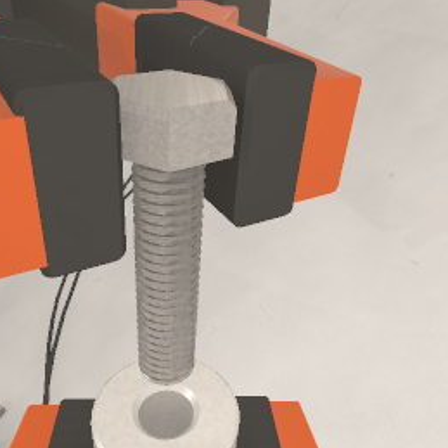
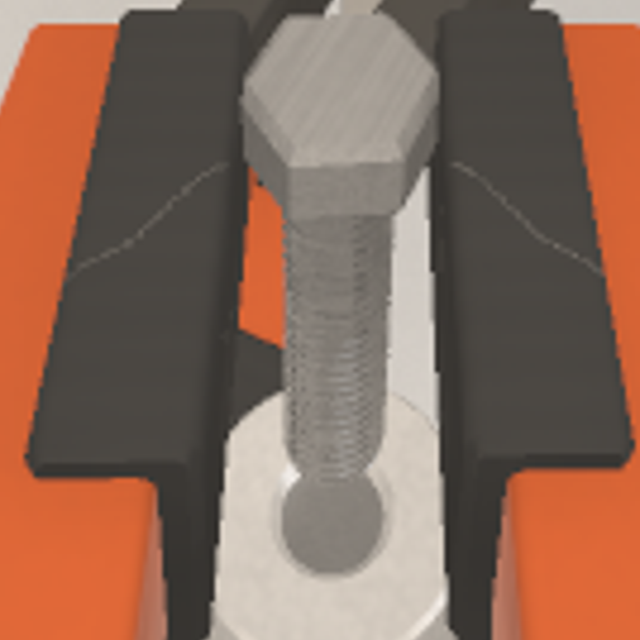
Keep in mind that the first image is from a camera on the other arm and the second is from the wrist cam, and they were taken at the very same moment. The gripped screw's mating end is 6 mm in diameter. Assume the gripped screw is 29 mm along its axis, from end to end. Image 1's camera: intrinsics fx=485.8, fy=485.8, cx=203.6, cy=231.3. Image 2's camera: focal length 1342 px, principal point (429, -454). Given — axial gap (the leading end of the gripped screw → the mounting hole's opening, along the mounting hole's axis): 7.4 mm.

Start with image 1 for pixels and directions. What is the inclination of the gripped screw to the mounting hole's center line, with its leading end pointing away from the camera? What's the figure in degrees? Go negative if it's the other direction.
0
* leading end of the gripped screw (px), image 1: (166, 364)
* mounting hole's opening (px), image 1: (166, 409)
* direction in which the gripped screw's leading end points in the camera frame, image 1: [-0.05, 0.84, 0.55]
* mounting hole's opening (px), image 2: (332, 509)
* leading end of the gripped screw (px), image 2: (334, 435)
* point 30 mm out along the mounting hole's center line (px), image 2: (339, 170)
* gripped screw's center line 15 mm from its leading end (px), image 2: (337, 267)
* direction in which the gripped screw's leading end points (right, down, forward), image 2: [-0.04, 0.90, 0.43]
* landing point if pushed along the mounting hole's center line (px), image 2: (332, 509)
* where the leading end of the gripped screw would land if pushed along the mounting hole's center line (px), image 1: (166, 409)
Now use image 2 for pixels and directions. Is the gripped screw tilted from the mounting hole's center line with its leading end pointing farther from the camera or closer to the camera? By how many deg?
0°
